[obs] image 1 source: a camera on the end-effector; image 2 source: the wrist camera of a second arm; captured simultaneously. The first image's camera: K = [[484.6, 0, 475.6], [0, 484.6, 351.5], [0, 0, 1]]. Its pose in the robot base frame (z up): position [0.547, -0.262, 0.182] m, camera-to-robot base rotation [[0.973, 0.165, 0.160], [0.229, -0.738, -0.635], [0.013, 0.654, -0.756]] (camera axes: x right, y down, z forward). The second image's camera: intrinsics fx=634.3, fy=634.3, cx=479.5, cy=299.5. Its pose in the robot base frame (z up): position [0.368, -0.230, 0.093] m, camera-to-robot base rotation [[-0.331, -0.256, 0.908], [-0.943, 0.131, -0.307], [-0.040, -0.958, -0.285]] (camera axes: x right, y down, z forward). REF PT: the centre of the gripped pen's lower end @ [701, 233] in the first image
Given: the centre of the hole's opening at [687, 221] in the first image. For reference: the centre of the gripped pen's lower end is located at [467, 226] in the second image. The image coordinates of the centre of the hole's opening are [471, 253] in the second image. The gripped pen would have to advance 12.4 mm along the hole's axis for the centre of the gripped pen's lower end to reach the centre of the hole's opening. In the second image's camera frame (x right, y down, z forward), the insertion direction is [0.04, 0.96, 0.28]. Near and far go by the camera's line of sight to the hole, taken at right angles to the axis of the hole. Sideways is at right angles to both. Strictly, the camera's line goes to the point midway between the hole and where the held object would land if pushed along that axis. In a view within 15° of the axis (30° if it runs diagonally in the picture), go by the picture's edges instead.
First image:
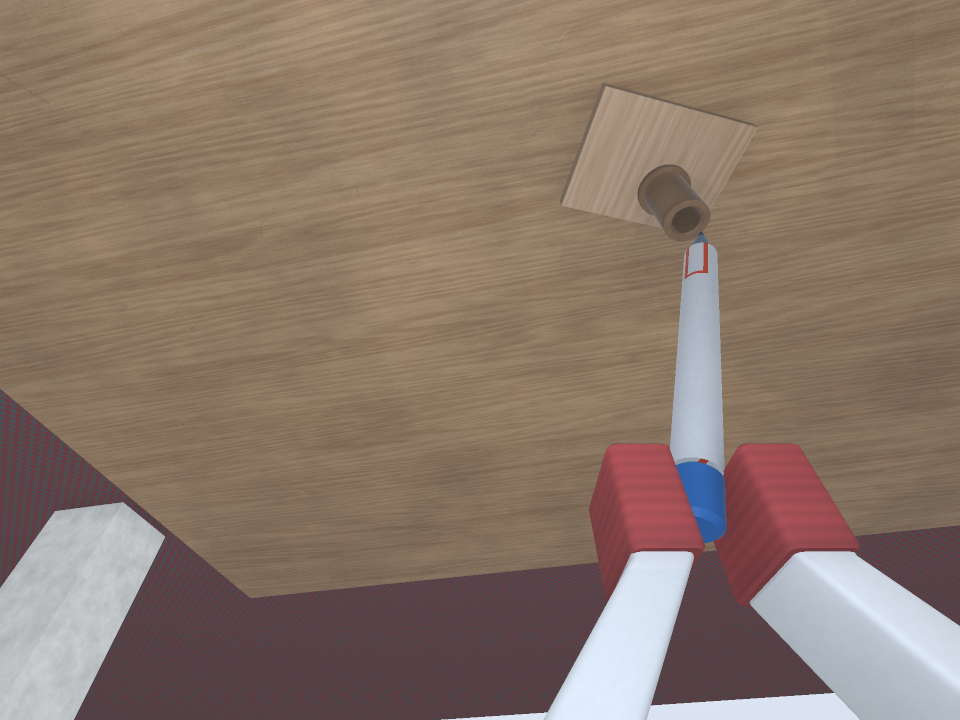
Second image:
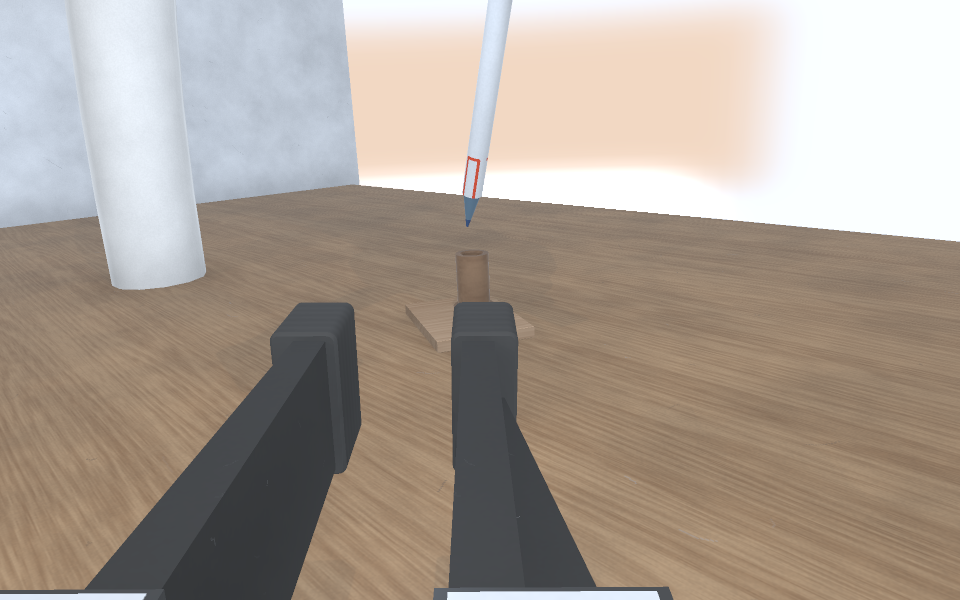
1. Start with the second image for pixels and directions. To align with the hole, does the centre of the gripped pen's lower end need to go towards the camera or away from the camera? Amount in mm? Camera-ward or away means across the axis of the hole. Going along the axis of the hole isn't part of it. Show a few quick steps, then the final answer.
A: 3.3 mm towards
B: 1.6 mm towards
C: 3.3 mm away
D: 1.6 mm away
The second image: leading end at [467, 226], hole at [471, 253]
The first image: leading end at [701, 233], hole at [687, 221]
Let g be the gap along the axis, d the offset away from the second image's camera, and s the offset to the right in the second image
s ≈ -1.5 mm
In the second image it looks 11.8 mm out along the axis: 0.98 g + 0.21 d = 11.8
In the first image it looks 5.5 mm out along the axis: 0.57 g + 0.8 d + 0.2 s = 5.5
Solving: g = 12.4 mm, d = -1.6 mm
Answer: D

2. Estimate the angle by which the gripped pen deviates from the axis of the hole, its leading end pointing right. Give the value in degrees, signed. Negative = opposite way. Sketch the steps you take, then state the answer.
Leading end at [467, 226]
50 mm back along its center line: [483, 116]
If it were straight, that would be at [461, 109]
The difference has a component of 20.6 px right
At about 2.43 px/mm, that's 20.6 / 2.43 = 8.5 mm
Its tail end leans asin(8.5 / 50) = 10° that way, so its leading end points left
Answer: -10

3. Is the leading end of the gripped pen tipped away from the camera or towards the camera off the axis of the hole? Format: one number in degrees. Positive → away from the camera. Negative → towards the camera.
19
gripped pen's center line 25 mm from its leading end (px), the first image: [700, 271]
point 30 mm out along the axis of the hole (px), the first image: [722, 268]
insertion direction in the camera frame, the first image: [-0.01, -0.65, 0.76]
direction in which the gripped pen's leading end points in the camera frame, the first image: [0.34, -0.60, 0.72]
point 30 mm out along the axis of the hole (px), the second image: [468, 186]
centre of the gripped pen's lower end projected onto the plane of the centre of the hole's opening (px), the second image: [468, 253]
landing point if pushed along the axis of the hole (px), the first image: [687, 215]

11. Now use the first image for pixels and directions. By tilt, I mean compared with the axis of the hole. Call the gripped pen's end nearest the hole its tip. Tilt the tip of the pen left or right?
Left

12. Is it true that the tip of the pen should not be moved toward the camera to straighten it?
No

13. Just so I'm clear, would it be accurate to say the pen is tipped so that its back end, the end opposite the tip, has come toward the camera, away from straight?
Yes
